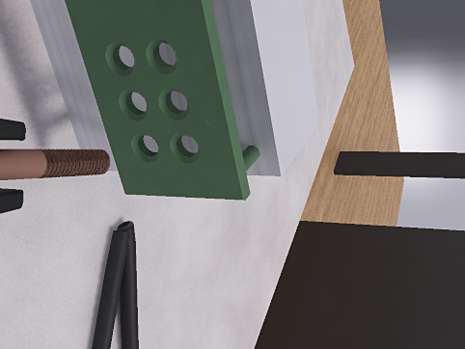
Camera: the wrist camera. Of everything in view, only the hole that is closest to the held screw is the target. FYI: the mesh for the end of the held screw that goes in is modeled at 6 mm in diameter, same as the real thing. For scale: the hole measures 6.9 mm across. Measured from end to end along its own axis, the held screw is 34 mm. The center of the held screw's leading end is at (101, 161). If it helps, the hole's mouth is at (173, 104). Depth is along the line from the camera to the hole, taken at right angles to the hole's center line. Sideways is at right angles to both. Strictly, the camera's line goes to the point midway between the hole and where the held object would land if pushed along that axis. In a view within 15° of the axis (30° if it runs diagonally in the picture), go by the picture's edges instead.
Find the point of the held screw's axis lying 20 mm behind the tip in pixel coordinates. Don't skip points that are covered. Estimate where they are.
(24, 164)
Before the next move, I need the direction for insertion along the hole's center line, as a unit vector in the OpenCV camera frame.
[0.31, -0.40, 0.86]
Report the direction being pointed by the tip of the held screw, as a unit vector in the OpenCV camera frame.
[0.37, 0.03, 0.93]
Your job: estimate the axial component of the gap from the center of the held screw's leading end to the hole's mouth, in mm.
29 mm
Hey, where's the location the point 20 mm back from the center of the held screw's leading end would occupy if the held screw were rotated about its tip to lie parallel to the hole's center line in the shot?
(34, 207)
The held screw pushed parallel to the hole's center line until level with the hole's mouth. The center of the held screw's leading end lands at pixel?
(168, 115)
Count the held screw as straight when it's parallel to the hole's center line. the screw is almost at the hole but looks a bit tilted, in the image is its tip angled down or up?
its tip is angled down.
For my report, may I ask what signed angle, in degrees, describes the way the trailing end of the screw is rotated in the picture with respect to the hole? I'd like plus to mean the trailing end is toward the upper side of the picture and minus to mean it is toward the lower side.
+24°
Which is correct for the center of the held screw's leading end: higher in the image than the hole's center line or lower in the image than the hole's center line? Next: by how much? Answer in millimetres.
lower, 2 mm
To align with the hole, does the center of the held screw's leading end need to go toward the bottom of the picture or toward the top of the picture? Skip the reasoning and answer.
up
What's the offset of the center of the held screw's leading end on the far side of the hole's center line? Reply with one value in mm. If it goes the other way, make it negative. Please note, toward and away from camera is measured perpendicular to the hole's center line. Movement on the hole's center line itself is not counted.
4
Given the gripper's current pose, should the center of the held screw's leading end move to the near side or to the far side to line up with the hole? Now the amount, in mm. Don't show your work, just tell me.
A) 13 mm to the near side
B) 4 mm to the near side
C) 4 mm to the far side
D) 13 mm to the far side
B
